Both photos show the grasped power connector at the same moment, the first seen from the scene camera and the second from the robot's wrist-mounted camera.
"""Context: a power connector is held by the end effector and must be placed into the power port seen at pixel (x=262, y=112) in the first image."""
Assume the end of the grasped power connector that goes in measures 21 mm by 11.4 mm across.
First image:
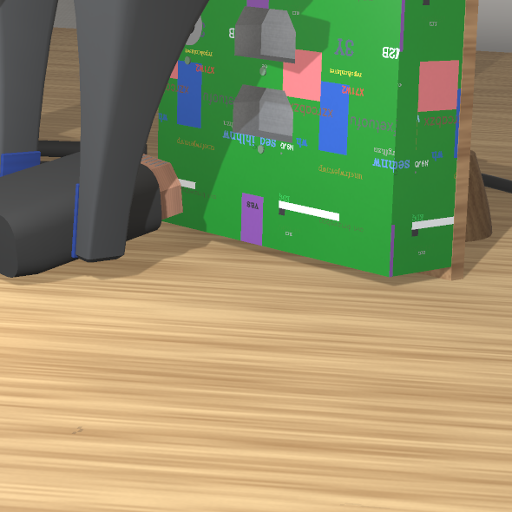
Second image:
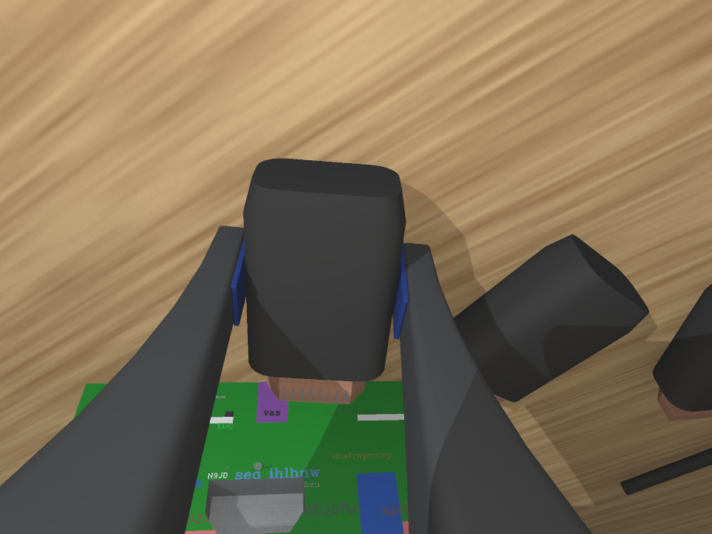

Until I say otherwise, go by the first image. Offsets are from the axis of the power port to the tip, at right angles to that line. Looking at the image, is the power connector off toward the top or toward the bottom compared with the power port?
It's off toward the bottom of the image.
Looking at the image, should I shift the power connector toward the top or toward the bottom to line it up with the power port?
Shift it toward the top of the image.
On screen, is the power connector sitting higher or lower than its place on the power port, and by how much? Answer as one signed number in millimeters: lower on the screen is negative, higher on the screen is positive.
-13.5 mm
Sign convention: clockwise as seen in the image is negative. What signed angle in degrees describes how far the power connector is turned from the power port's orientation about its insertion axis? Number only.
-6
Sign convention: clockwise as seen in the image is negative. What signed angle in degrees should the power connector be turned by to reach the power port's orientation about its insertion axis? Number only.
6
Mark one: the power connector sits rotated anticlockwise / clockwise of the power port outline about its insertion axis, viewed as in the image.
clockwise
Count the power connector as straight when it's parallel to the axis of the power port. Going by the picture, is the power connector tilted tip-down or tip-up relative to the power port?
tip-up
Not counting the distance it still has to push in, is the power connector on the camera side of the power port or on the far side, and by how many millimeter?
On the far side, 15.0 mm.
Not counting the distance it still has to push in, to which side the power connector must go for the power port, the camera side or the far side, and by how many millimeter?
To the camera side, 15.0 mm.
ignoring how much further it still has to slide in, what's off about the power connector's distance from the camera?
it's too far
